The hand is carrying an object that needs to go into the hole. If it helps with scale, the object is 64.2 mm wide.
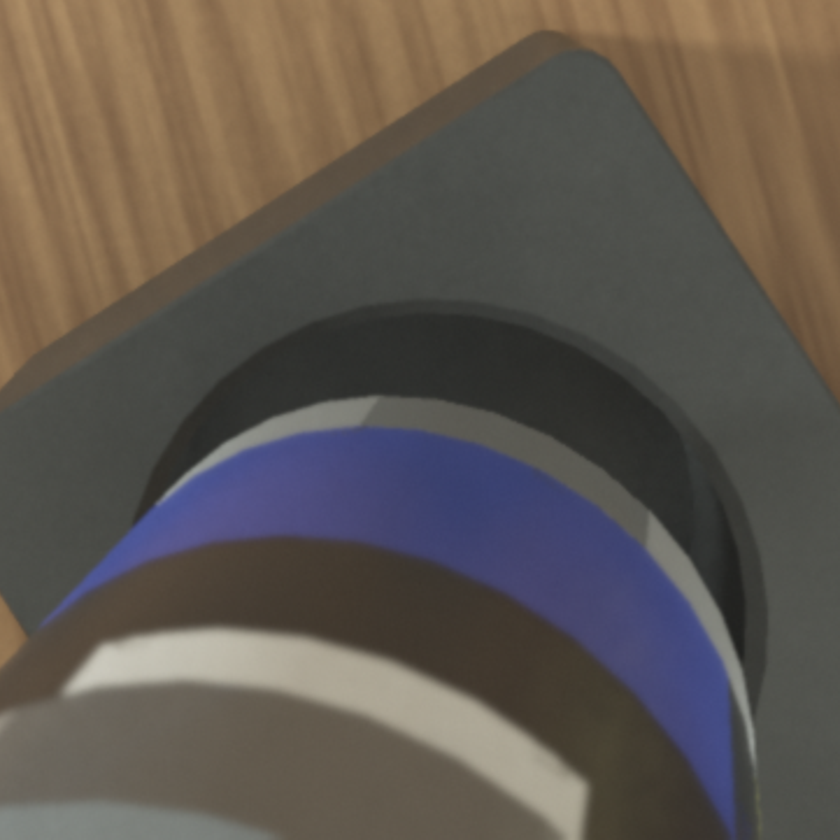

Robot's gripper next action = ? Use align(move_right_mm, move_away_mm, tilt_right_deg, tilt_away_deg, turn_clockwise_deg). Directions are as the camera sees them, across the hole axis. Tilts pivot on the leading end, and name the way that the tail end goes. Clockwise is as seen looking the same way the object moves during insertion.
align(2.9, 0.1, 9, 0, 0)
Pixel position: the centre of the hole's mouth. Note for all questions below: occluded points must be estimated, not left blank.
(438, 617)
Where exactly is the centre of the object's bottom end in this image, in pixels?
(412, 714)
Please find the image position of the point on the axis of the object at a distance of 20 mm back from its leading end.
(376, 814)
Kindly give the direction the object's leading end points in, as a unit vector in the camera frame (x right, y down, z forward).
[0.26, -0.04, 0.97]
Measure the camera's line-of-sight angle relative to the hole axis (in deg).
22 degrees
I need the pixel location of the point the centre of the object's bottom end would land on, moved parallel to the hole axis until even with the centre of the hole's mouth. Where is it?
(412, 616)
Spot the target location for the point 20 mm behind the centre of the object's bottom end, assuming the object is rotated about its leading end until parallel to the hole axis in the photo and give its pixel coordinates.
(413, 817)
